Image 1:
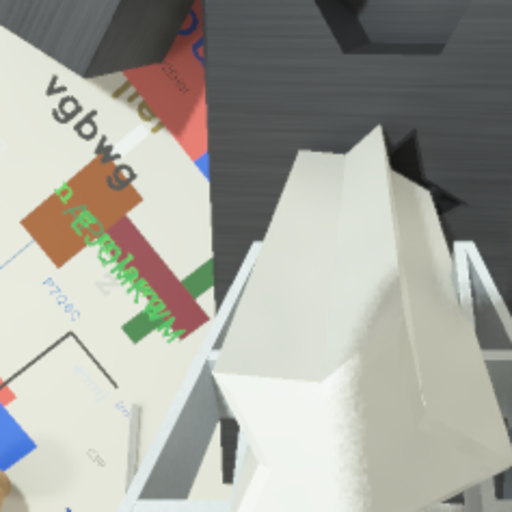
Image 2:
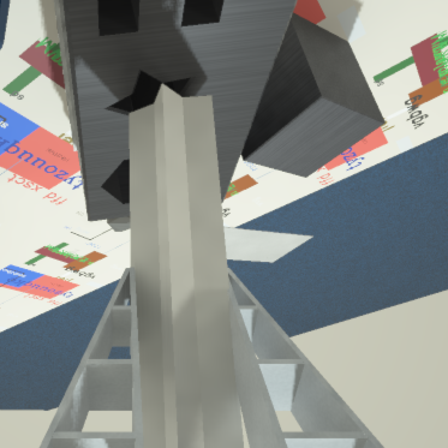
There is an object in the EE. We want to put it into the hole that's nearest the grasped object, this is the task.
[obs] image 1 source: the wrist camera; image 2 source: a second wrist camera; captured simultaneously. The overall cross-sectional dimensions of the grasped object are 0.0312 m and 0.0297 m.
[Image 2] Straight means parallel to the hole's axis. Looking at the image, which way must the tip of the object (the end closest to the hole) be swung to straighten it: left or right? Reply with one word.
left
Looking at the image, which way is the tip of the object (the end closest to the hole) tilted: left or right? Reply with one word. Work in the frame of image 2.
right
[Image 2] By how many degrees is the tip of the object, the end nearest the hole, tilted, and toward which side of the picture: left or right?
9° to the right
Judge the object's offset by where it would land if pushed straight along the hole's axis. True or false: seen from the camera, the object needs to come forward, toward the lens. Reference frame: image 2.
True
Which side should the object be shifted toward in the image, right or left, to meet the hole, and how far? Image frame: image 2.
Left, 6.2 mm
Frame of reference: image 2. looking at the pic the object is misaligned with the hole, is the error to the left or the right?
to the right
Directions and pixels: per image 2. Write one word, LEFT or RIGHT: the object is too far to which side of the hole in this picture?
RIGHT
